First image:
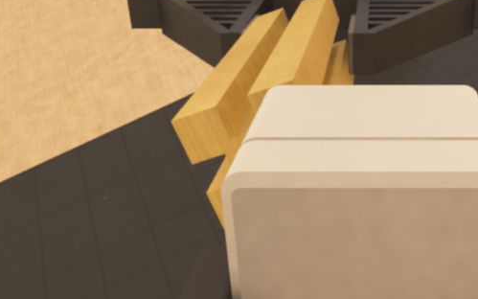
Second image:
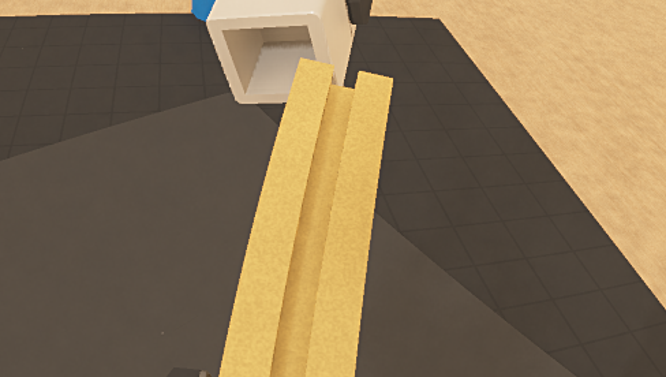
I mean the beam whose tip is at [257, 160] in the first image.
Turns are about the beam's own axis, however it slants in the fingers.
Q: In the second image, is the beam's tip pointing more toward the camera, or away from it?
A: away
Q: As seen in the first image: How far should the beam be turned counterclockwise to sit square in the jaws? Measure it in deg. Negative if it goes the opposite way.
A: -18.7
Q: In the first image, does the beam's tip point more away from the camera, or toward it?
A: toward
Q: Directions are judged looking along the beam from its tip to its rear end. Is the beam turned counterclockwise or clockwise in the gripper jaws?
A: counterclockwise
